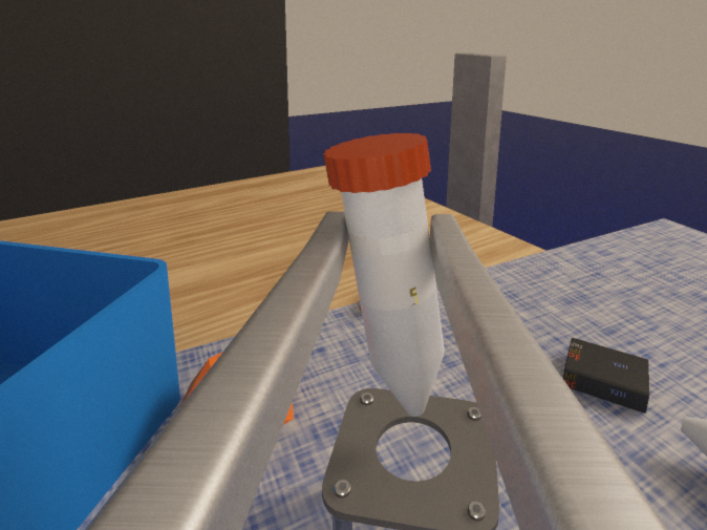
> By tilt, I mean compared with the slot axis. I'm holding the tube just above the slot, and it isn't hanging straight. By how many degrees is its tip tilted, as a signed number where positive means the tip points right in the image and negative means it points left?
10°
